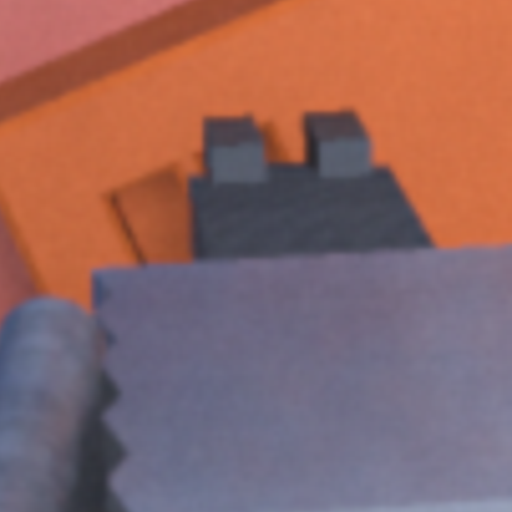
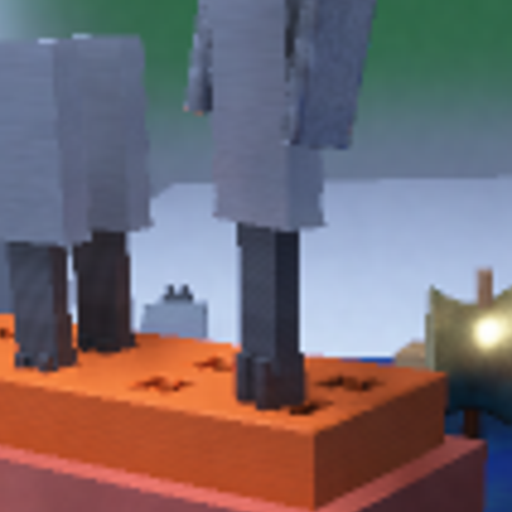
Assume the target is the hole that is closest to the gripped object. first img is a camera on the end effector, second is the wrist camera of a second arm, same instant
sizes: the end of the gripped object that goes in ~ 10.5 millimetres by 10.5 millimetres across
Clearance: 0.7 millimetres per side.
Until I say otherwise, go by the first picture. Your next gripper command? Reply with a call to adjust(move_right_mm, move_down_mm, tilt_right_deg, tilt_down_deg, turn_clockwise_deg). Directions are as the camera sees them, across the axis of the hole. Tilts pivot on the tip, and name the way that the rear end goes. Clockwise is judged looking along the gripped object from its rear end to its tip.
adjust(-4.0, 3.9, 0, 0, -21)
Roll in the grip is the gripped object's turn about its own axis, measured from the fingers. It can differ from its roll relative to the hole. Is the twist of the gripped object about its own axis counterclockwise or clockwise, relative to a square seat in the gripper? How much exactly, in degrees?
0 deg
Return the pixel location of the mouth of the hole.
[223, 241]
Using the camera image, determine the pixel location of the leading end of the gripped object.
[280, 186]
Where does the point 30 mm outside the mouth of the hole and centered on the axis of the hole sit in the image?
[257, 361]
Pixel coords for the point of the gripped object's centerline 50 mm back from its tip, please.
[363, 396]
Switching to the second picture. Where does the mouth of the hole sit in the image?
[296, 404]
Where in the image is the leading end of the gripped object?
[270, 402]
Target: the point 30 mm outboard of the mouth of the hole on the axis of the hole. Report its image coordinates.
[295, 256]
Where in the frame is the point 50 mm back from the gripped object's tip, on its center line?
[266, 150]
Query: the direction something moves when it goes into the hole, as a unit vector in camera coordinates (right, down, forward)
[0.04, 0.92, 0.40]
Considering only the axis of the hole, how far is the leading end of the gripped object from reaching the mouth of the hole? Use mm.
0.1 mm
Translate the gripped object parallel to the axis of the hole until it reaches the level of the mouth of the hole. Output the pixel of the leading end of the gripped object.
[270, 403]
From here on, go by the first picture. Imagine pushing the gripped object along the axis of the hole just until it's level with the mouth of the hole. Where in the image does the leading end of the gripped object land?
[280, 186]
